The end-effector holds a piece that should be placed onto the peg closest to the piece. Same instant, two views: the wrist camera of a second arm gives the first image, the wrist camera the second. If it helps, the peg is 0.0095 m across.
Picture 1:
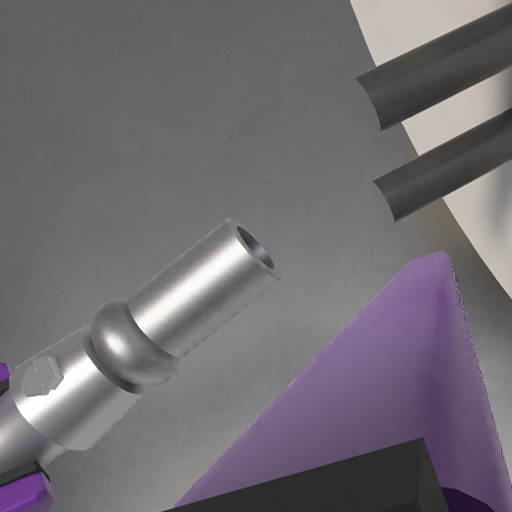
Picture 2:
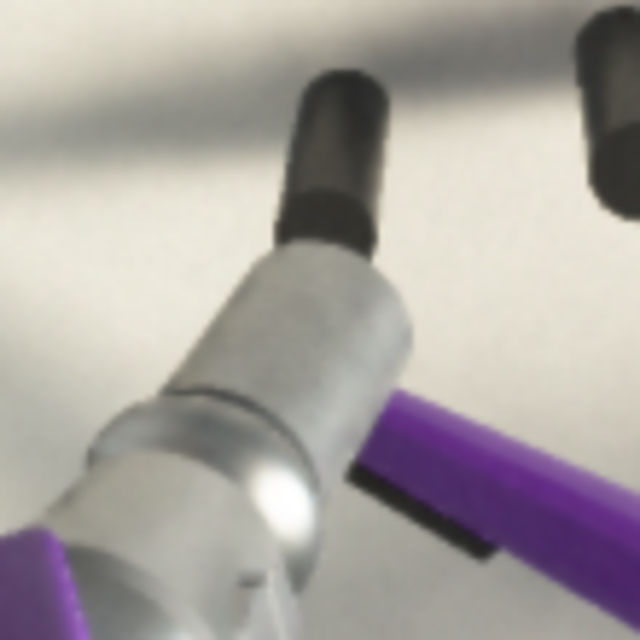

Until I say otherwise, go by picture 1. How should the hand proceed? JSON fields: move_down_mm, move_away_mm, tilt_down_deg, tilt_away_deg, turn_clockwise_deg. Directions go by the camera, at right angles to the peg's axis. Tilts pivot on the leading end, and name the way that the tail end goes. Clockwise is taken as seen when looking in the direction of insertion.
{"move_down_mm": 3.5, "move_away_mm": 0.5, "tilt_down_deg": -10, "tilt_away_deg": -13, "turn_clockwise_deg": 0}
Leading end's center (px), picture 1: (256, 247)
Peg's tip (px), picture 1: (381, 202)
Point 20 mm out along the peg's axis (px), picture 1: (289, 251)
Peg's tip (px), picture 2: (324, 236)
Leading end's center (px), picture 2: (325, 320)
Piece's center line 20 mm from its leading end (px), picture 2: (239, 452)
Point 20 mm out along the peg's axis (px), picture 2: (310, 329)
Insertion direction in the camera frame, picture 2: [0.22, -0.32, 0.92]
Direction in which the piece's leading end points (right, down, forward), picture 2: [0.46, -0.40, 0.79]
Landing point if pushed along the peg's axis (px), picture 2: (342, 204)
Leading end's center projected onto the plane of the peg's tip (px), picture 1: (373, 186)
